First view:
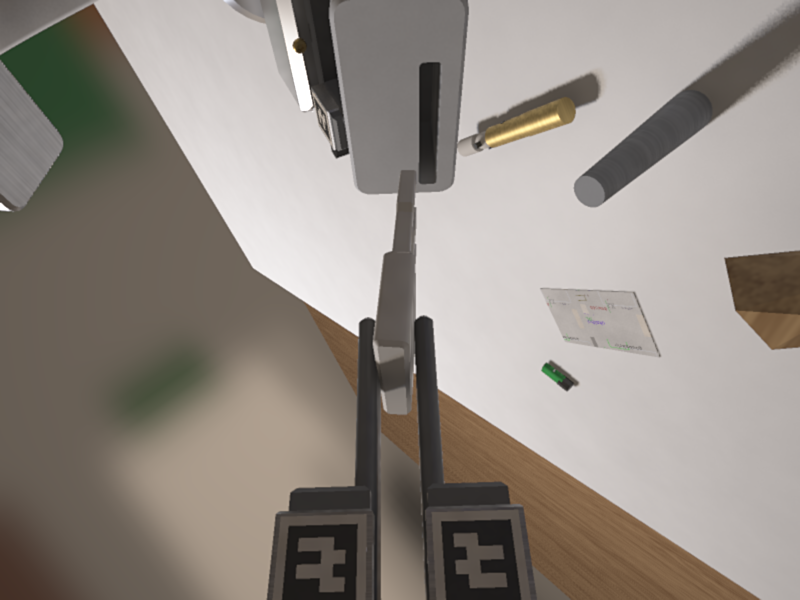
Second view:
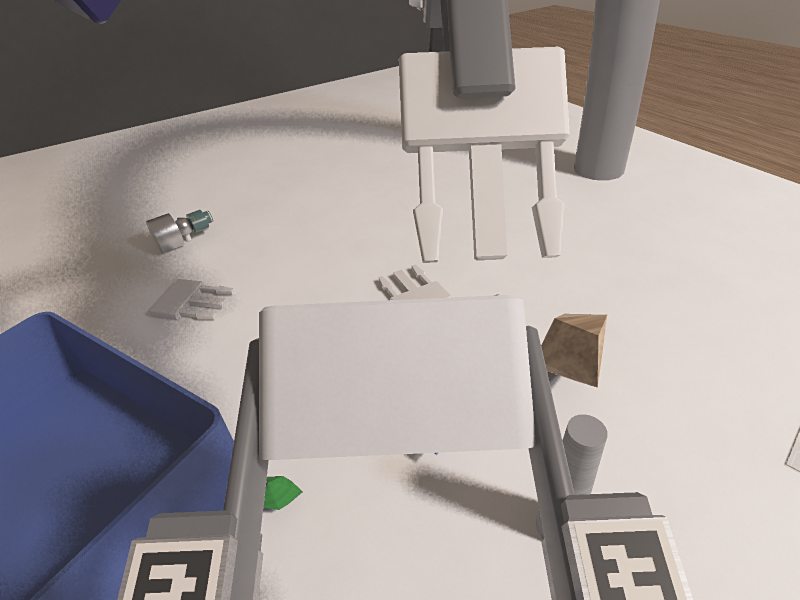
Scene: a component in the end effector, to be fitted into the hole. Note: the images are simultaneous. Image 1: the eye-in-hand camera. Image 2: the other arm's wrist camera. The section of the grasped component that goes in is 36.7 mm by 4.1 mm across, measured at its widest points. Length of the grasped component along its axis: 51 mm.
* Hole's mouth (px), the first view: [428, 130]
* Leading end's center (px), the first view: [409, 214]
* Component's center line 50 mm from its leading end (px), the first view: [394, 380]
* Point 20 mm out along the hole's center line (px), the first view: [433, 186]
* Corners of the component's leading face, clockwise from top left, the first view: [400, 169], [416, 170], [416, 250], [403, 250]
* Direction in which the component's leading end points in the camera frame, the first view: [0.08, -0.85, 0.53]
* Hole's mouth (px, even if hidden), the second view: [414, 312]
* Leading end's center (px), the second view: [490, 259]
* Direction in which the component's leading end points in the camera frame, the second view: [0.04, 1.00, -0.06]
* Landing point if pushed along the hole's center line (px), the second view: [494, 305]
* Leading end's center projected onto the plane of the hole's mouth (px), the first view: [408, 185]
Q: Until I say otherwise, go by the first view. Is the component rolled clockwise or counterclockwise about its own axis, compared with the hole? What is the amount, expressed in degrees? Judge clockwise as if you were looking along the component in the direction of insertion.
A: 0°
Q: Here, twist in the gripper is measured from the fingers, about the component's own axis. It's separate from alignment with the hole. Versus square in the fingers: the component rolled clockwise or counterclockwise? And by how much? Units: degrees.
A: 0°
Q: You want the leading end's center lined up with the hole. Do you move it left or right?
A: Right
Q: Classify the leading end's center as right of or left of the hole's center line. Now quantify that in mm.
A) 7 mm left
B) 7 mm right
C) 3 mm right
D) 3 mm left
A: A
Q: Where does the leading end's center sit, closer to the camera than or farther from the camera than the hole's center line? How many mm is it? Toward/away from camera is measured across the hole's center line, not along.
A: Farther, 19 mm
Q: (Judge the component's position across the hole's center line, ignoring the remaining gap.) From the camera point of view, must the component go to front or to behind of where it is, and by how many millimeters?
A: To front, 19 mm
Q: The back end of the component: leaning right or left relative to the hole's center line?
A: Left
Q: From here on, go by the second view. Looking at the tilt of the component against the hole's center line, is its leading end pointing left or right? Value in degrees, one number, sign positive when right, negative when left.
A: -1
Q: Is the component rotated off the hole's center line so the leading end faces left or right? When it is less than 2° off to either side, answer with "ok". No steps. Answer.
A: ok
